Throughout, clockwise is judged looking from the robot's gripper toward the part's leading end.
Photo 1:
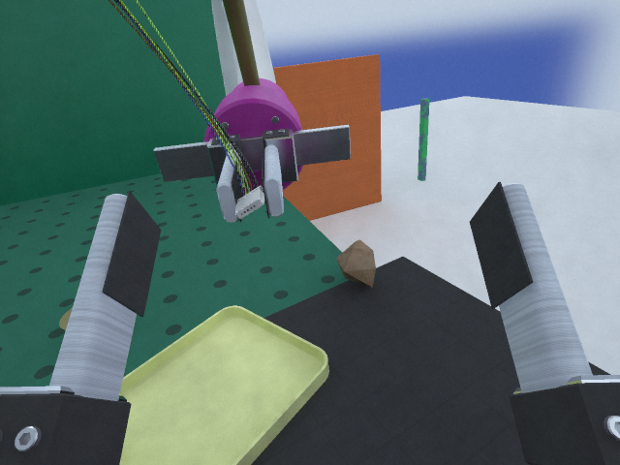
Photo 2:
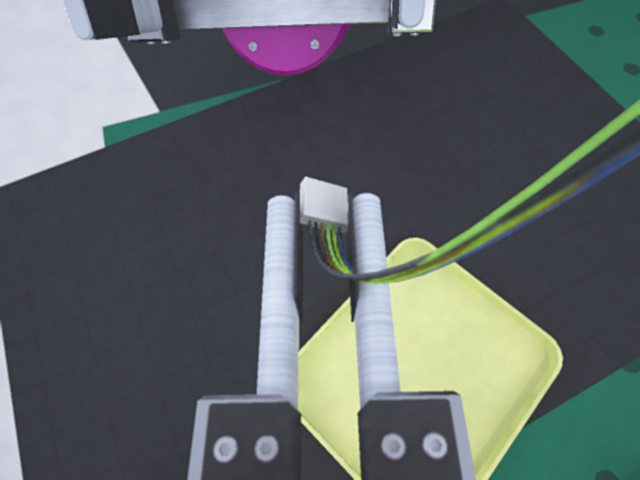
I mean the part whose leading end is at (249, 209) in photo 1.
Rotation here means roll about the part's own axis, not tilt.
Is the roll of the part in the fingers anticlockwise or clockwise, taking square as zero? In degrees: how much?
27° clockwise

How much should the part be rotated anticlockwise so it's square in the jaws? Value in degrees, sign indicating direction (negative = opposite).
27

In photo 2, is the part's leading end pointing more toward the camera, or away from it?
away
